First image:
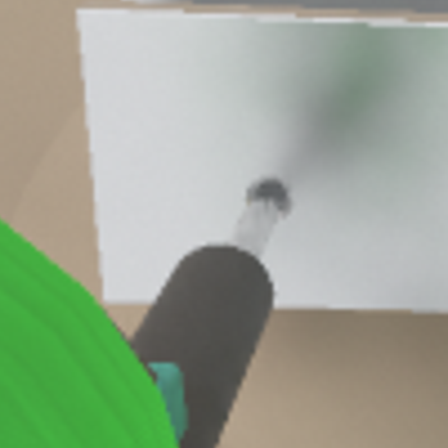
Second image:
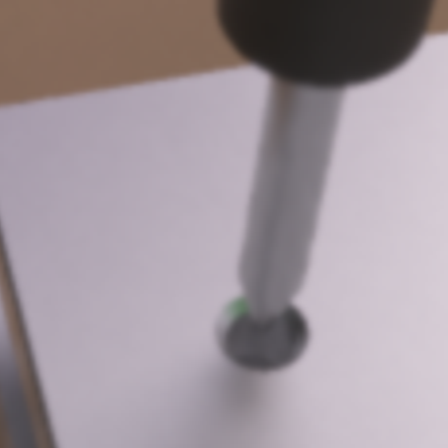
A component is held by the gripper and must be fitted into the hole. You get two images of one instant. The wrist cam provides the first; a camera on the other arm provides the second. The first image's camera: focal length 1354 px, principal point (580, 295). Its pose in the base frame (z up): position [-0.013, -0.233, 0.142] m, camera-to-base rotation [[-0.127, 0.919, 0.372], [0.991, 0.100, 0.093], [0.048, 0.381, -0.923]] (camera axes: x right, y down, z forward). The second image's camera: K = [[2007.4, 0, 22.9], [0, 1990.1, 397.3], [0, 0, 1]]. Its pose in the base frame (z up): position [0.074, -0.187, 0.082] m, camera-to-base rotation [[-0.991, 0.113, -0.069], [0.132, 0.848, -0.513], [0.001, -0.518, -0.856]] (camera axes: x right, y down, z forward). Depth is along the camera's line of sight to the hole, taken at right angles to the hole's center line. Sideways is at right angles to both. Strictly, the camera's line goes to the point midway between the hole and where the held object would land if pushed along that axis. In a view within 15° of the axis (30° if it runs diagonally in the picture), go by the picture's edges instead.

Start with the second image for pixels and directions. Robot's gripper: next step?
It's lined up and straight, so push it straight in.
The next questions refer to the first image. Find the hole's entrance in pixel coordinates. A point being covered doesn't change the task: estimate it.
(269, 199)
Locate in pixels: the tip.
(268, 200)
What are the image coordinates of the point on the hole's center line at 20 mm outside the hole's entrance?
(242, 251)
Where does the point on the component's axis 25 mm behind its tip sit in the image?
(234, 267)
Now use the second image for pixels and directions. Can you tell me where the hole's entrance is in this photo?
(262, 331)
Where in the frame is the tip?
(261, 329)
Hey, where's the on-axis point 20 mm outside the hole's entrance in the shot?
(296, 150)
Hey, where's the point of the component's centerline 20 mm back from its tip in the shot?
(295, 149)
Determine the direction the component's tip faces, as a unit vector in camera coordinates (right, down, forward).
[0.00, 0.51, 0.86]
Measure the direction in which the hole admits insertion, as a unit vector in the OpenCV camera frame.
[0.00, 0.52, 0.86]
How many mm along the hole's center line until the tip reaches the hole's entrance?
0.2 mm
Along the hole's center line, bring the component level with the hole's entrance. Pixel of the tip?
(261, 331)
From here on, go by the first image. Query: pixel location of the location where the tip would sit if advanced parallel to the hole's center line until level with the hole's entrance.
(269, 199)
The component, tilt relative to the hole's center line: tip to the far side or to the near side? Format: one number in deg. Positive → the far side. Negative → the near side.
0
